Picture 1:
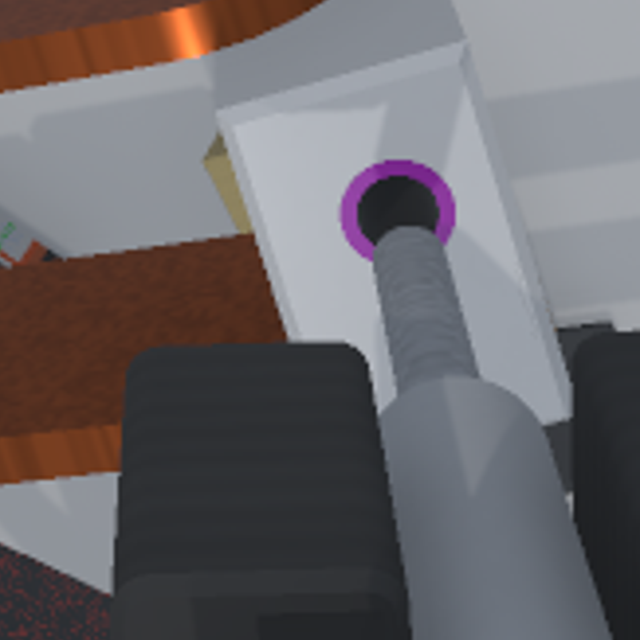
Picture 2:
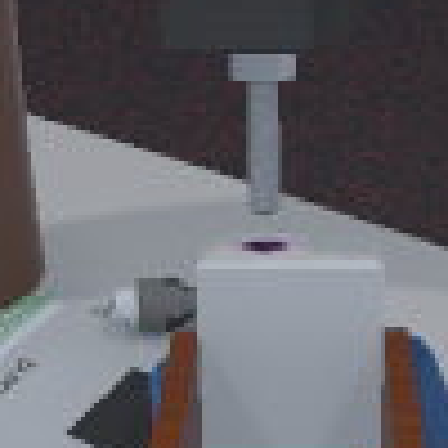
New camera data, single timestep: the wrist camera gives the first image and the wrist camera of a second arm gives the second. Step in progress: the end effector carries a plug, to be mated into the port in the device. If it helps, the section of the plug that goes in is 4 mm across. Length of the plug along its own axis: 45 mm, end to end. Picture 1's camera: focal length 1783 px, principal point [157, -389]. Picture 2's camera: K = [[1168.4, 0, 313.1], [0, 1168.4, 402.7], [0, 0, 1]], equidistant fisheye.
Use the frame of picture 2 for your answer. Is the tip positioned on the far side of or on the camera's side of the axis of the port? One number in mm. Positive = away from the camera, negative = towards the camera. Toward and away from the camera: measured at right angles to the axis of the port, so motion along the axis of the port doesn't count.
0.0
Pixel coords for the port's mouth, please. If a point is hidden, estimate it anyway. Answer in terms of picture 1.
[397, 213]
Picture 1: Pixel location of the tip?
[408, 255]
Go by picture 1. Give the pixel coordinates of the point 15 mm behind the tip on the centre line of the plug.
[447, 421]
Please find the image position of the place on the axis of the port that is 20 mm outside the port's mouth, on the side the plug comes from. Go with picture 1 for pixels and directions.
[447, 426]
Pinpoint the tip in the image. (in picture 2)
[264, 212]
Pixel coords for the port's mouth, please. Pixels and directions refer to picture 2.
[264, 246]
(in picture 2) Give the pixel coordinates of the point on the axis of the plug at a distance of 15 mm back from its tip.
[263, 100]
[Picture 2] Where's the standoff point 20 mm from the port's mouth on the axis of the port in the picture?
[263, 97]
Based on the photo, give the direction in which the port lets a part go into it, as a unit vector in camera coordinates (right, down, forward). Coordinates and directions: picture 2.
[0.00, 0.92, 0.38]
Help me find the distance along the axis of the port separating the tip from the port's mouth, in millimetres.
4.6
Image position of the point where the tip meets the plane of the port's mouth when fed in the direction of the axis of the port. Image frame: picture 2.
[265, 246]
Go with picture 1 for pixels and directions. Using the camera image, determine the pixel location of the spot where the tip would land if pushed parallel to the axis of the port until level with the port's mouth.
[398, 213]
